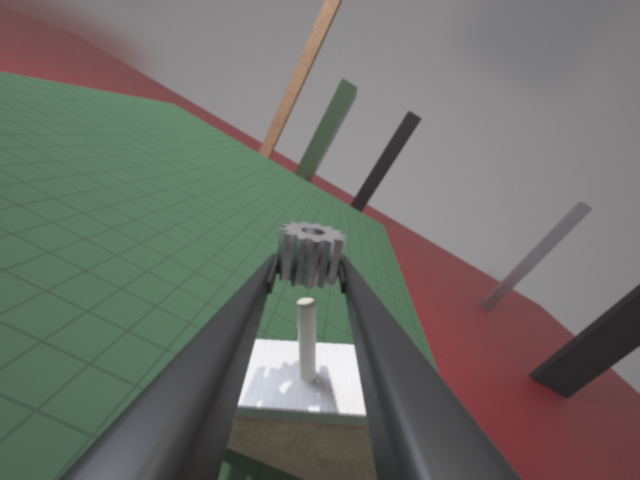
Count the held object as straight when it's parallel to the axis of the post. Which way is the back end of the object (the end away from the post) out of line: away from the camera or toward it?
Away from the camera
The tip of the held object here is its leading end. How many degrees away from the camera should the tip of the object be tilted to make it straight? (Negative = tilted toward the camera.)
4°
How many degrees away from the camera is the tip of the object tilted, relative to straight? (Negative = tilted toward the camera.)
-4°
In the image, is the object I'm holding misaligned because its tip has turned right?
No
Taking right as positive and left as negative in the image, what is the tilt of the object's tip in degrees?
-9°
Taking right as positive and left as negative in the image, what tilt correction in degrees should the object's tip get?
9°
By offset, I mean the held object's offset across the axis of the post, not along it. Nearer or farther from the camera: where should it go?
nearer
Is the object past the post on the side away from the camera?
Yes
